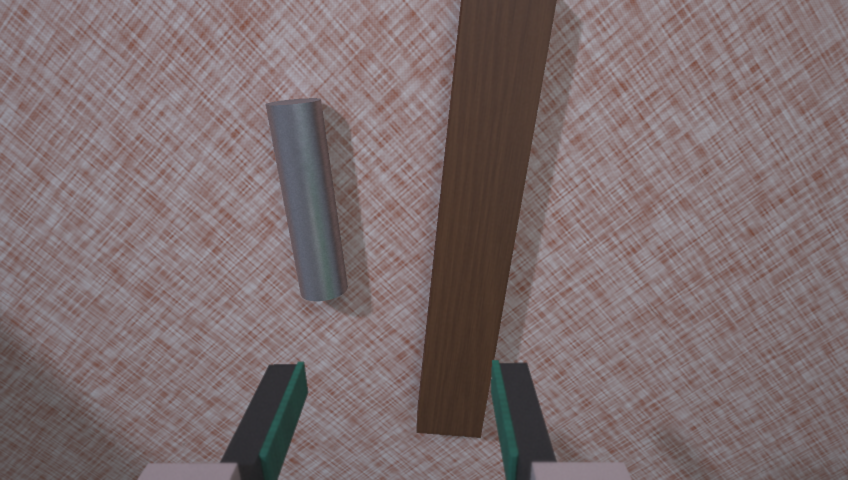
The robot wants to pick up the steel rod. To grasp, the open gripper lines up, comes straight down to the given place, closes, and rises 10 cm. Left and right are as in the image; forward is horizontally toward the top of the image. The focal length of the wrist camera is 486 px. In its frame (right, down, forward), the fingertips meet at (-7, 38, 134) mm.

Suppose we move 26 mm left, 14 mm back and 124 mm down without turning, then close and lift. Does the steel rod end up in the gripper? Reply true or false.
false

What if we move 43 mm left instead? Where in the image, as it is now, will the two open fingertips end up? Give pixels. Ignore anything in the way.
(153, 375) and (336, 374)

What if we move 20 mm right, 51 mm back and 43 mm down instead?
(392, 412) and (521, 412)

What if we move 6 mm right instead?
(327, 376) and (511, 375)

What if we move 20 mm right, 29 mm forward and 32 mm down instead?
(386, 238) and (549, 236)
